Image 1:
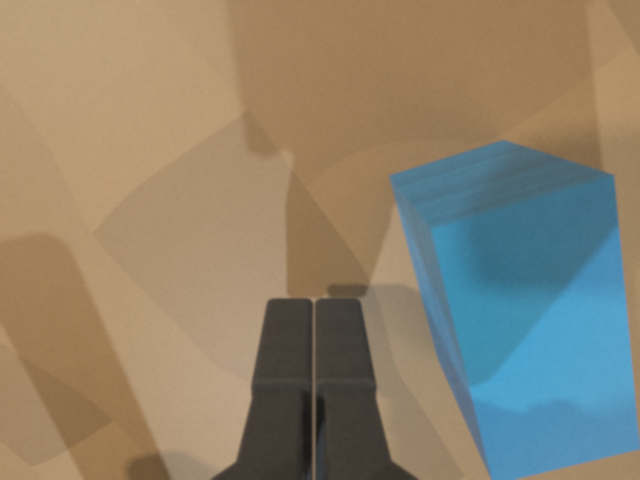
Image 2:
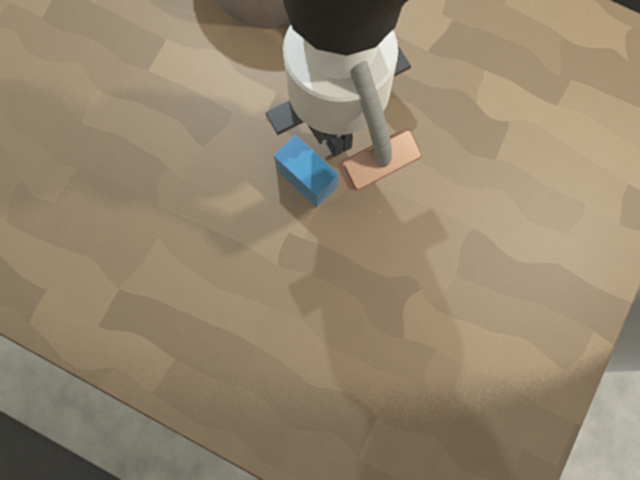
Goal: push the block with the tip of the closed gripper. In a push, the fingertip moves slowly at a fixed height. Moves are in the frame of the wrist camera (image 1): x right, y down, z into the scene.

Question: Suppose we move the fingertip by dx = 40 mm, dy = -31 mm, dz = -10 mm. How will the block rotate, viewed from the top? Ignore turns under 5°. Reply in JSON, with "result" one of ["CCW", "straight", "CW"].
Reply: {"result": "CW"}

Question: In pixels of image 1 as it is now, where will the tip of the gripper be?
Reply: (504, 211)
